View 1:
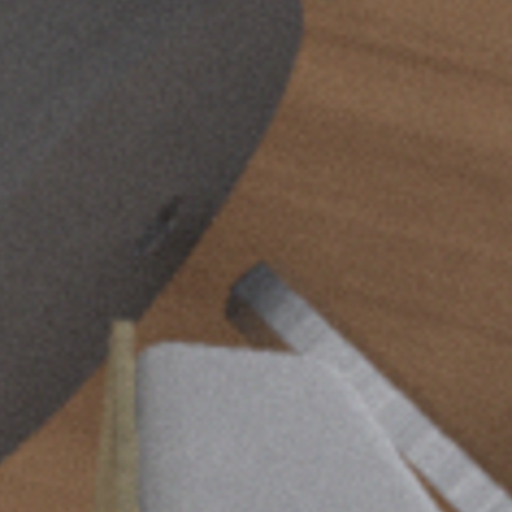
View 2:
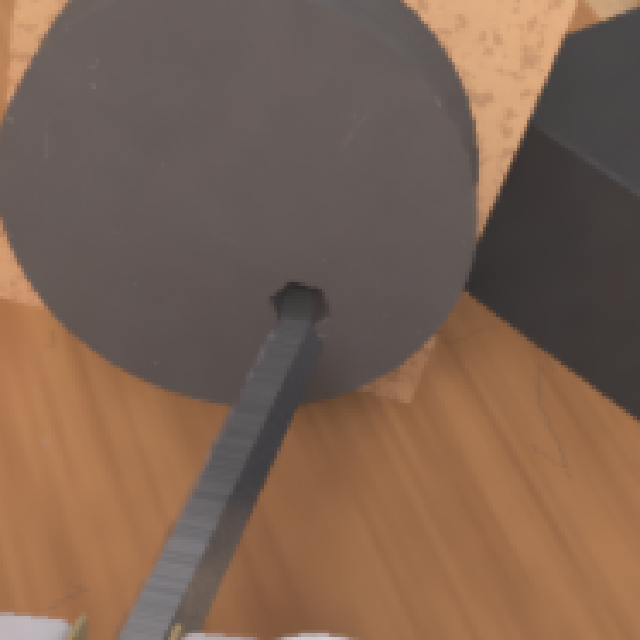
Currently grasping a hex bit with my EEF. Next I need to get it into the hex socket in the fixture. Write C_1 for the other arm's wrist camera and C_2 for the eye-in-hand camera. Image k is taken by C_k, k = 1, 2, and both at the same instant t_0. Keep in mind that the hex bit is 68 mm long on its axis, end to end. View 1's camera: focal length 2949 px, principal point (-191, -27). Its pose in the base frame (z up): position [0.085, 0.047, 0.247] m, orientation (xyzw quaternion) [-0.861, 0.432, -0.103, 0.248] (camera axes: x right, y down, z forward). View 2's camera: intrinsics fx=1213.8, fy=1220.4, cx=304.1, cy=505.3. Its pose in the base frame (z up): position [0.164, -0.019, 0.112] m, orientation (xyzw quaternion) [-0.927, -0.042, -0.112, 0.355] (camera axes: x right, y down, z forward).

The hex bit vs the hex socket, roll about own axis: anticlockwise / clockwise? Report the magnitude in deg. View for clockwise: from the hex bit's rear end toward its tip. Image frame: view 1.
anticlockwise, 13 degrees
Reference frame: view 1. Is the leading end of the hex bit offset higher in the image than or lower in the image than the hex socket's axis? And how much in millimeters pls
higher, 1 mm
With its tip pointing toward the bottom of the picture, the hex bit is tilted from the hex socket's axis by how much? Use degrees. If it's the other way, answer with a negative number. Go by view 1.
-5
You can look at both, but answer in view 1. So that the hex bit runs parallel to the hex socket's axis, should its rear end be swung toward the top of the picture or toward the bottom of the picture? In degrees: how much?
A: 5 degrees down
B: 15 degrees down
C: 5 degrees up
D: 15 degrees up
C
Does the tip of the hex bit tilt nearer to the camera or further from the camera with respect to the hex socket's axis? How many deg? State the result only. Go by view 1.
further, 10 degrees
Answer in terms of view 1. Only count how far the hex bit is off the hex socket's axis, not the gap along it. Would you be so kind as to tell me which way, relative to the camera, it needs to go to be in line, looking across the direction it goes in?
Away from the camera
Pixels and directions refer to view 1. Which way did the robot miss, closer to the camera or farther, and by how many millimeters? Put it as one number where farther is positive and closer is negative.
-3 mm
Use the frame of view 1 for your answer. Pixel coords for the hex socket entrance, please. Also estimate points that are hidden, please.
(158, 228)
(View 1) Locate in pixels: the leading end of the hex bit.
(249, 284)
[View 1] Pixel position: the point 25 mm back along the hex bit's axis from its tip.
(465, 493)
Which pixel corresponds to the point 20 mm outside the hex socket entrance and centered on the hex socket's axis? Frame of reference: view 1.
(345, 376)
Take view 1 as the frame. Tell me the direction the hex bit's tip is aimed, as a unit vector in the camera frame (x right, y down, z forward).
[-0.60, -0.60, 0.54]
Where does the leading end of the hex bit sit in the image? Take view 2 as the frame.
(296, 340)
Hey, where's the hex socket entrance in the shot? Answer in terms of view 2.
(300, 307)
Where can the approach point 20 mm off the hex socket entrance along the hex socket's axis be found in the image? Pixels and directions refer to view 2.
(280, 419)
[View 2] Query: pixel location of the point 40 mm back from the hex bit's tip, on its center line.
(192, 559)
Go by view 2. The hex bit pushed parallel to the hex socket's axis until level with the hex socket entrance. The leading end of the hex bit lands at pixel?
(305, 290)
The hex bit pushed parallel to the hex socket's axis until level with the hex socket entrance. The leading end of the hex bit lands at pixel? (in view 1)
(160, 214)
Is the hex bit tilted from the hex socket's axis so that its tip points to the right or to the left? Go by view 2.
right
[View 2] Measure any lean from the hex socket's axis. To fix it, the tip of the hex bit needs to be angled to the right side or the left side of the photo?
It needs to be angled to the left side.
